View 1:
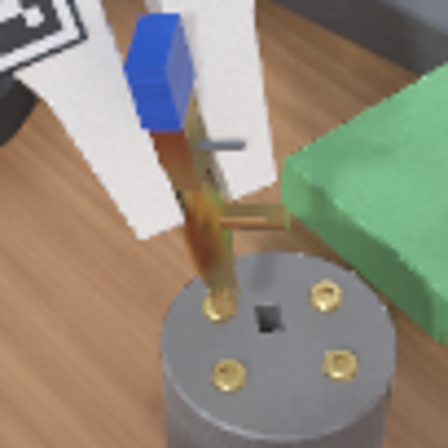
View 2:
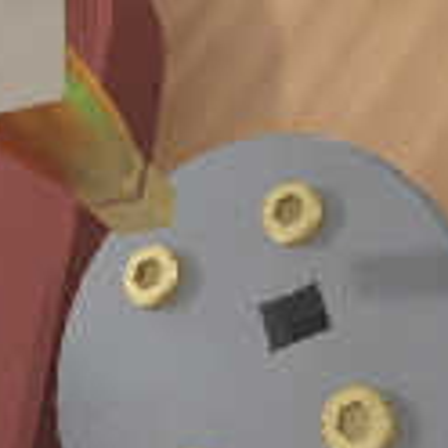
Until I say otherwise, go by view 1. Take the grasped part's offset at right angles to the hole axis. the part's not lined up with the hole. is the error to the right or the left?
to the left
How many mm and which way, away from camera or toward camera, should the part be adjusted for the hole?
6.7 mm away from the camera.
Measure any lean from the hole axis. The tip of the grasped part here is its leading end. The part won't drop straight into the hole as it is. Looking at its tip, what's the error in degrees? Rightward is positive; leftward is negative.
+10.2°
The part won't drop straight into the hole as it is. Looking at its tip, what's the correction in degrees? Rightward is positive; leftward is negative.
-10.2°
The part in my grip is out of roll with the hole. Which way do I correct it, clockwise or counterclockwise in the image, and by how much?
Counterclockwise, by 17.0°.
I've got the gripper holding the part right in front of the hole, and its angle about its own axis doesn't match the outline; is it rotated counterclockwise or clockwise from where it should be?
It's rotated 17.0° clockwise from where it should be.
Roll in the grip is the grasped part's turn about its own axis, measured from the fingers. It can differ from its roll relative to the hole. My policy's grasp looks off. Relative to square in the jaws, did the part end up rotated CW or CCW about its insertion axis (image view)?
CW
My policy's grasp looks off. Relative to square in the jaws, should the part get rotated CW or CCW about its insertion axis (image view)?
CCW
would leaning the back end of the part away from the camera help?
yes
